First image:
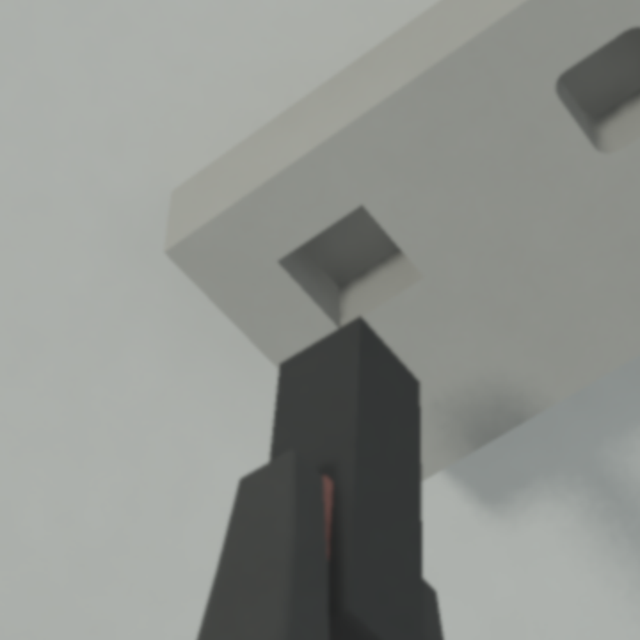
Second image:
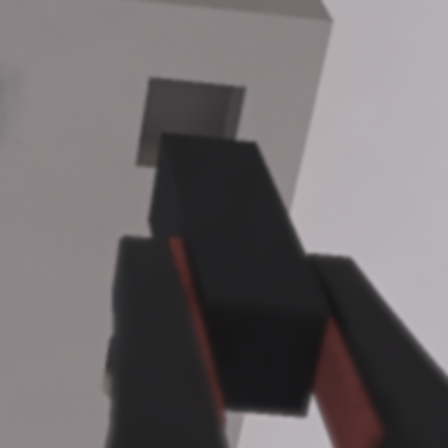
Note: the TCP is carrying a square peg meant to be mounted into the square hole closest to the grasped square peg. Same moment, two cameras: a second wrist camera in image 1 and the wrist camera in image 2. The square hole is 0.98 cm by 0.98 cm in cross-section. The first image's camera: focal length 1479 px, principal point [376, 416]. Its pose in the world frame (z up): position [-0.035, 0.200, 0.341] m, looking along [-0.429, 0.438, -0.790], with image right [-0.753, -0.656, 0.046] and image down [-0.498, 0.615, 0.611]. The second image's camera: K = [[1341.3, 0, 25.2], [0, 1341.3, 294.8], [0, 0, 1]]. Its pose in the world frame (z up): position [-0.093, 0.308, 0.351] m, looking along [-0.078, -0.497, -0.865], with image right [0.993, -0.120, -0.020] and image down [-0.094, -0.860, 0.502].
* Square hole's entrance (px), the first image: [351, 269]
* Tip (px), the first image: [350, 372]
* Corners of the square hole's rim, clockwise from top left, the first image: [276, 261], [362, 204], [424, 277], [340, 330]
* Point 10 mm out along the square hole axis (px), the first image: [354, 330]
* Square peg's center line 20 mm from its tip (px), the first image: [342, 536]
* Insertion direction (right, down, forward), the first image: [-0.05, -0.61, 0.79]
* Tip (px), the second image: [201, 181]
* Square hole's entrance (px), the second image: [189, 127]
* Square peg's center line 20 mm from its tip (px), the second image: [231, 276]
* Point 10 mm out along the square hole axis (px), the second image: [198, 168]
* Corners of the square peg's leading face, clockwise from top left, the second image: [161, 132], [256, 141], [239, 228], [147, 219]
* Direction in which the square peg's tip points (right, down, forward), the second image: [0.00, -0.45, 0.89]
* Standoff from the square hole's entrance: 15.0 mm
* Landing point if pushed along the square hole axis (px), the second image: [187, 117]
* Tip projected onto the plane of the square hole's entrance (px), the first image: [345, 278]

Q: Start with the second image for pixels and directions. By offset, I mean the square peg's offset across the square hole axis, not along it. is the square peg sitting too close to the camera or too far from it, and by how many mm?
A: too close to the camera, 1.1 mm

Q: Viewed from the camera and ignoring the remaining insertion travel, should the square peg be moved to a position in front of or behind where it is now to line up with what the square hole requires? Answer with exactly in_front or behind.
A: behind

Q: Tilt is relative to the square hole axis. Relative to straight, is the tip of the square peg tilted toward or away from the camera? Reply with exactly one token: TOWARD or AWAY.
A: AWAY

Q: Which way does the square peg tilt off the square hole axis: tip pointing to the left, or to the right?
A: Left

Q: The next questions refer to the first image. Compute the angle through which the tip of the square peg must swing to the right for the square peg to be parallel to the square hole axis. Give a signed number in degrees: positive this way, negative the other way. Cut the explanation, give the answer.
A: -3

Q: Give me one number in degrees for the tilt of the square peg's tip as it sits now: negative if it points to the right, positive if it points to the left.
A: -3°
